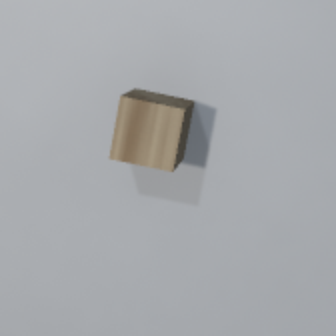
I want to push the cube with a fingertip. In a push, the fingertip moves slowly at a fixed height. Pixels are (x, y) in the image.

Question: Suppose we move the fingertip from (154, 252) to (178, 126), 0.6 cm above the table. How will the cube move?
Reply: It slides, and turns counterclockwise by about 40° (seen from above).
